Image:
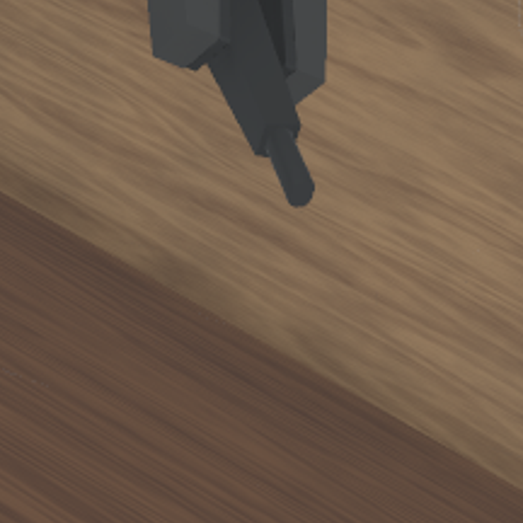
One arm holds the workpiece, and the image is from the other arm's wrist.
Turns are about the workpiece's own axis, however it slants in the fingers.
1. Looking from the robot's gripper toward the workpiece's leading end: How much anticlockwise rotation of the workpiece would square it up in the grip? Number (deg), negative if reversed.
19
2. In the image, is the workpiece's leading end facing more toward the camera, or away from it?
toward
